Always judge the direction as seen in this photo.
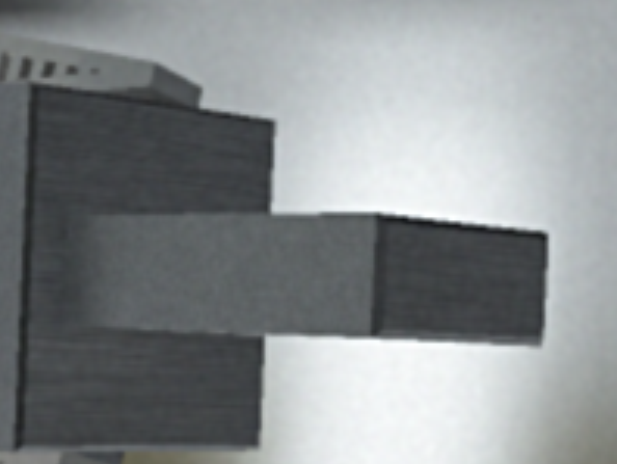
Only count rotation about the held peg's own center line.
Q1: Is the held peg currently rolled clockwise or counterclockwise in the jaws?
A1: Counterclockwise
